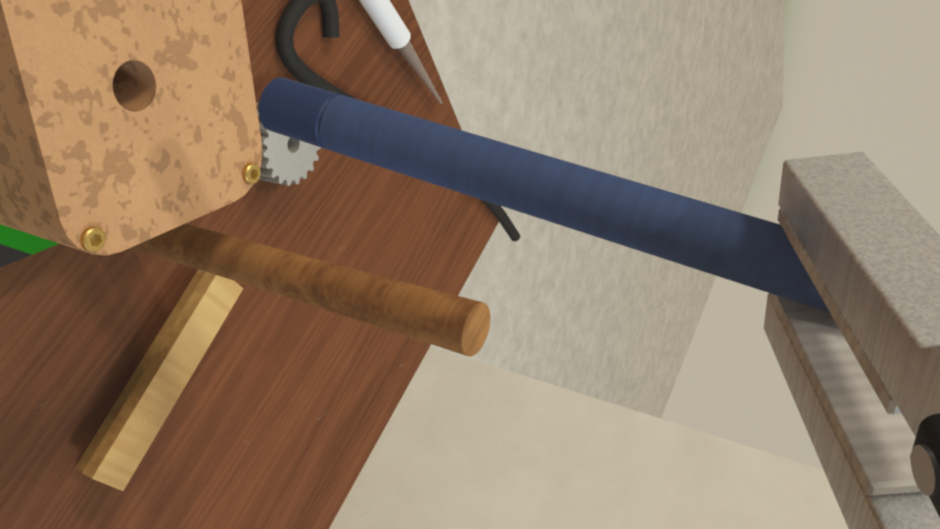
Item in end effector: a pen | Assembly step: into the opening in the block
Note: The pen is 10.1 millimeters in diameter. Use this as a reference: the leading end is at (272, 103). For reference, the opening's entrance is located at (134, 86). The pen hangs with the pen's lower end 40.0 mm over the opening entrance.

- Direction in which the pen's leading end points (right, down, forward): [-0.89, -0.32, 0.33]
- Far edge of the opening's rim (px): (155, 89)
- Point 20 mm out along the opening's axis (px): (201, 96)
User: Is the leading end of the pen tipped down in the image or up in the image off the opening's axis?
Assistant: Up
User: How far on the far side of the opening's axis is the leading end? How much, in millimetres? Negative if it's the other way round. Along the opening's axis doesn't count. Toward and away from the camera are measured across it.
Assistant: -1
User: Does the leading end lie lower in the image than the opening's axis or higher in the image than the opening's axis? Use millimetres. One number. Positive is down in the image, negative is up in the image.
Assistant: -1
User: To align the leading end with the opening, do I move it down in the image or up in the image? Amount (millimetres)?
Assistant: 1 mm down
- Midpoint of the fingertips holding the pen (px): (810, 247)
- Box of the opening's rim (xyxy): [112, 60, 156, 111]
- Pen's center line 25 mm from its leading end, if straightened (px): (380, 120)
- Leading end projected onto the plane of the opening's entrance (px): (131, 80)
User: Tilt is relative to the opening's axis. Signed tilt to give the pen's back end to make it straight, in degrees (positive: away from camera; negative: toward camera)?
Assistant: -8°
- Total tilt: 10 degrees
